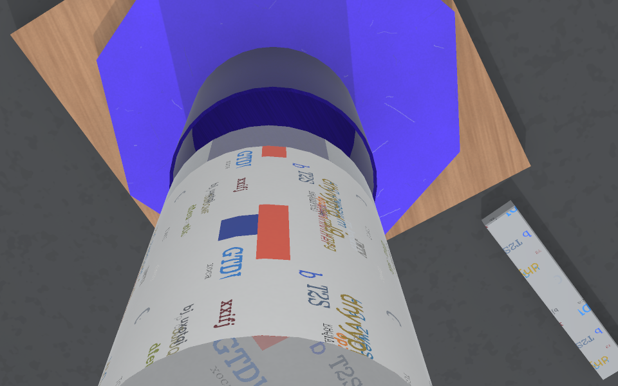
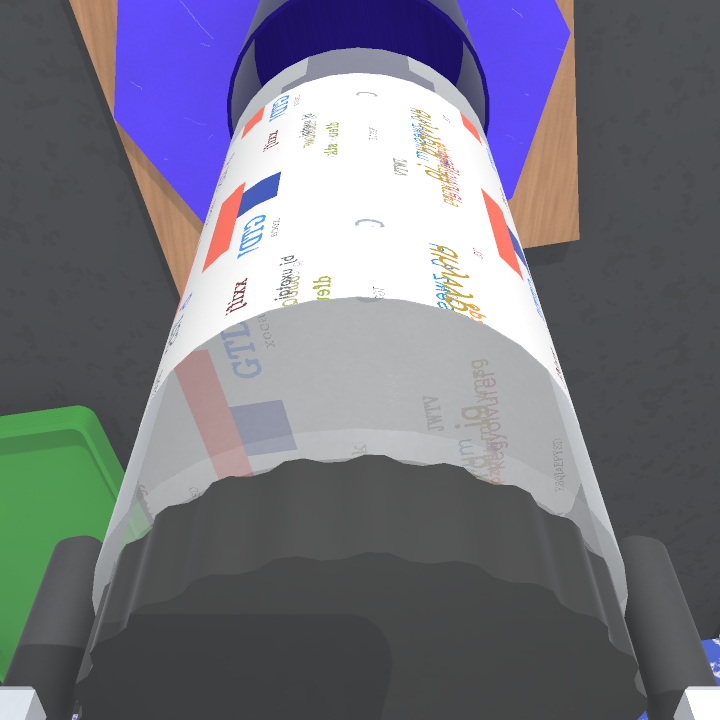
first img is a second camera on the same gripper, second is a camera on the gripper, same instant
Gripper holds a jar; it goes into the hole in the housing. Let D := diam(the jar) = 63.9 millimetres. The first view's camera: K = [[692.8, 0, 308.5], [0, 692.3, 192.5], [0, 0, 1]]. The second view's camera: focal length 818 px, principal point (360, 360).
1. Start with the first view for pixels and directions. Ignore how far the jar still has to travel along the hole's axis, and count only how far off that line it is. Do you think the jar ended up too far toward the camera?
Yes
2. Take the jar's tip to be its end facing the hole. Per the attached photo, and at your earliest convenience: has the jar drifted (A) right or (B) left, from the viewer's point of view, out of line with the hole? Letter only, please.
B
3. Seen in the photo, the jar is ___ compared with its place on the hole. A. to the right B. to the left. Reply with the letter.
B
